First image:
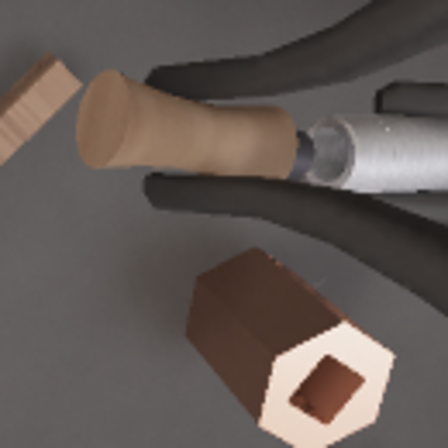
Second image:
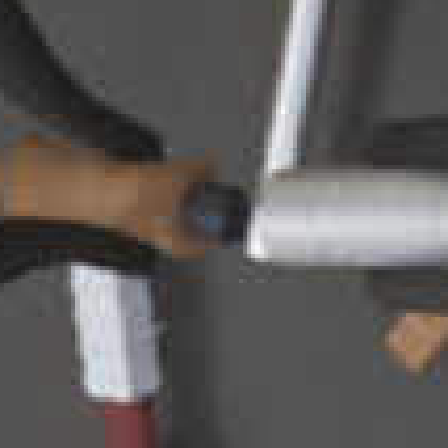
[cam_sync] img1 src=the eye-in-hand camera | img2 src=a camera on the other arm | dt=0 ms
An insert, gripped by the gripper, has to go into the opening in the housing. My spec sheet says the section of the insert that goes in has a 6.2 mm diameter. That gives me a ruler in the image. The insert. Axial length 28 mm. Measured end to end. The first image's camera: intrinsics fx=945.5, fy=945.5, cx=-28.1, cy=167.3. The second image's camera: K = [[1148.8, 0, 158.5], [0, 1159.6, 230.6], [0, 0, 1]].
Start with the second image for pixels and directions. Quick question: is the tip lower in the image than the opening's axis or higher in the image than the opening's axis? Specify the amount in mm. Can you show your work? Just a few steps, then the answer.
Tip at (235,216), opening at (276,216)
Gap along the axis ≈ 4.7 mm
Pushed straight in, it lands at (276,216)
Its miss has a component of 0.2 px down in the image
Scale that way ≈ 9.88 px/mm
Offset = 0.2 / 9.88 = 0.0 mm
Answer: 0.0 mm
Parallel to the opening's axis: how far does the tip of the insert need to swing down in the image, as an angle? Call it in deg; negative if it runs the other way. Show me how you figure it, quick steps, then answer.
Tip at (235,216)
20 mm back along its center line: (81,188)
If it were straight, that would be at (76,216)
The difference has a component of 28.6 px up in the image
At about 8.92 px/mm, that's 28.6 / 8.92 = 3.2 mm
Its rear end leans asin(3.2 / 20) = 9° that way, so its tip points down in the image
Answer: -9
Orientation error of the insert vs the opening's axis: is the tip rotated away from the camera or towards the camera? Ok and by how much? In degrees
towards, 2°
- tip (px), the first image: (296,156)
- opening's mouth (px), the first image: (327,155)
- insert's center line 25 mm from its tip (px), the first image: (121,122)
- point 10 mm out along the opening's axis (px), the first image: (263,156)
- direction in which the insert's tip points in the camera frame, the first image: [0.91, 0.14, 0.40]
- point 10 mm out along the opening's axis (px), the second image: (190,216)
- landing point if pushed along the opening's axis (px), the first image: (326,155)
